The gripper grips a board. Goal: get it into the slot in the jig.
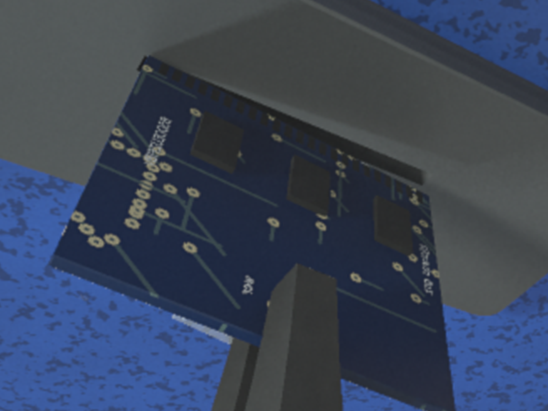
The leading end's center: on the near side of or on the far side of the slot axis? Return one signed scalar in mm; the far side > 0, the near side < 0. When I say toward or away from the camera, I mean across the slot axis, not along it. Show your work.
Leading end at (296,133), slot at (296,126)
Gap along the axis ≈ 3.4 mm
Pushed straight in, it lands at (297,118)
Its miss has a component of 8.7 px to the near side
Scale that way ≈ 4.35 px/mm
Offset = 8.7 / 4.35 = 2.0 mm
Answer: -2.0
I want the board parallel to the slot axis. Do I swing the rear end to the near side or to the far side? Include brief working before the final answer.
If it were straight, the board would be seen about 46° from end-on
It's seen about 29° from end-on
Its rear end leans 46 - 29 = 17° to the near side, so its leading end points to the far side
Answer: far side
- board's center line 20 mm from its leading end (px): (288,201)
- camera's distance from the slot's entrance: 15.1 cm
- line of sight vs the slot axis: 46 degrees
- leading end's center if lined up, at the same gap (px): (295,142)
